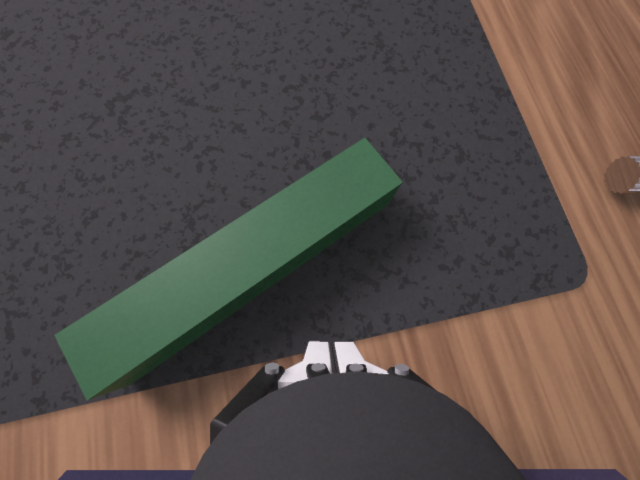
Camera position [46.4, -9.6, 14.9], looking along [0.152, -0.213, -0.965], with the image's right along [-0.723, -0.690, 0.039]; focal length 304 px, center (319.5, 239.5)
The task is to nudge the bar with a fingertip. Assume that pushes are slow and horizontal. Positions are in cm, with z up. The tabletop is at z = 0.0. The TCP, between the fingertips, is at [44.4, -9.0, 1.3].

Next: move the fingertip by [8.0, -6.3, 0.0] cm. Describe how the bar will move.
It slides, and turns counterclockwise by about 35° (seen from above).
